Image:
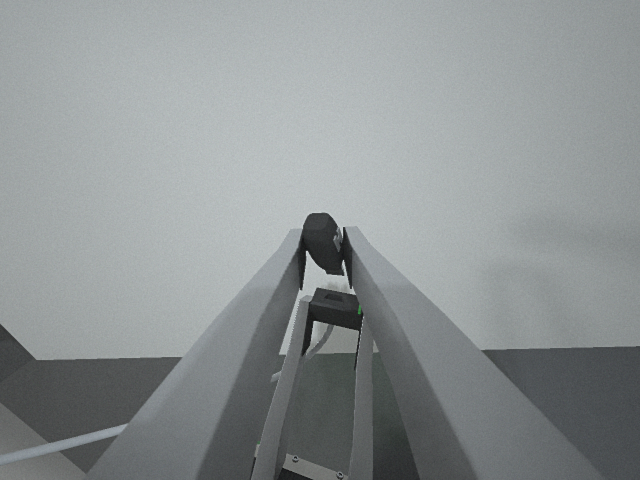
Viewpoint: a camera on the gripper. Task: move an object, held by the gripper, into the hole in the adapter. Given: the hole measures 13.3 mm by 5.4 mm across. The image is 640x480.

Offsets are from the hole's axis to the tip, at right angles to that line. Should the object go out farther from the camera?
No
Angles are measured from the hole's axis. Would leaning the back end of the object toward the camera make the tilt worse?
Yes
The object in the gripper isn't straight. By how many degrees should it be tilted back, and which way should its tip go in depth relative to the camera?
17.0°, tip toward the camera
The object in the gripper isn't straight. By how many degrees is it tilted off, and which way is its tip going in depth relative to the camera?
17.0°, tip away from the camera
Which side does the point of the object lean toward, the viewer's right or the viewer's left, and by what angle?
The viewer's right, 15.3°
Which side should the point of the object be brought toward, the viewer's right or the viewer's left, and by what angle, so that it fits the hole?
The viewer's left, 15.3°
